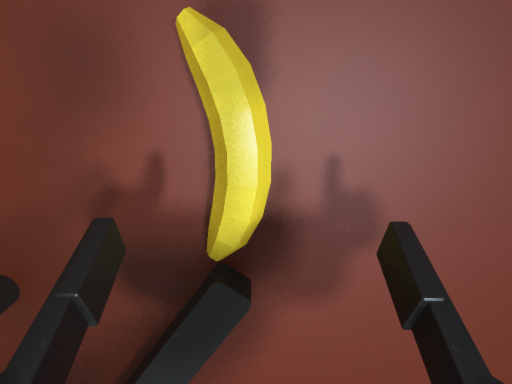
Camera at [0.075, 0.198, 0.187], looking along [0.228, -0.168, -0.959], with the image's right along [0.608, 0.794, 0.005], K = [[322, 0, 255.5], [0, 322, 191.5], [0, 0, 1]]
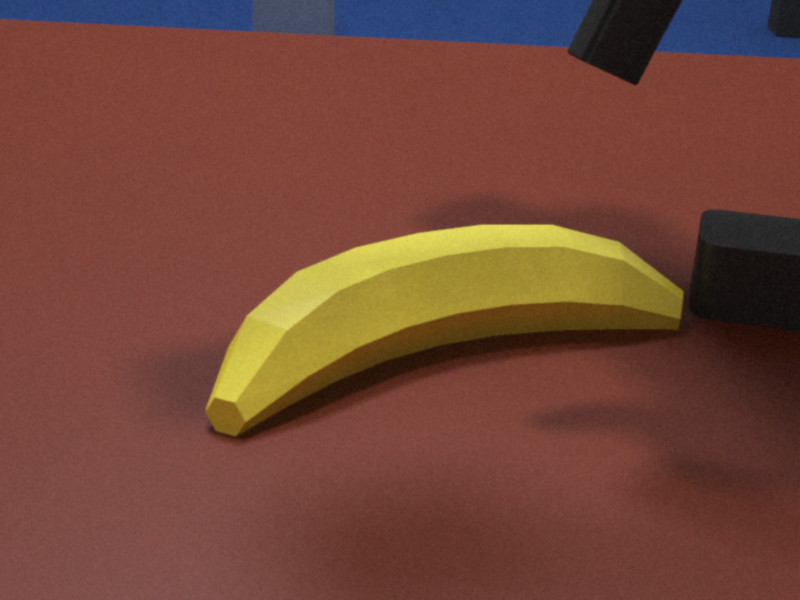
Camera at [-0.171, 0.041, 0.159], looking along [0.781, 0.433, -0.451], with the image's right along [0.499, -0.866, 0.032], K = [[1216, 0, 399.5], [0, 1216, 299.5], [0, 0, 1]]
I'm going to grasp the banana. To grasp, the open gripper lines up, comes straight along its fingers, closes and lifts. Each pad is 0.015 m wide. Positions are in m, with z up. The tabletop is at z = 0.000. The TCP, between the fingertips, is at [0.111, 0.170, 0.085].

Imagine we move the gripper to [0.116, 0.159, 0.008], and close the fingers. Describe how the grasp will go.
It's held firmly, and lifts cleanly.

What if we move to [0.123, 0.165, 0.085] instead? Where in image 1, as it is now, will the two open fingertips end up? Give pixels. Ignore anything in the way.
[136, 265] and [389, 268]

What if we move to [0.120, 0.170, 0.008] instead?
[184, 191] and [339, 193]
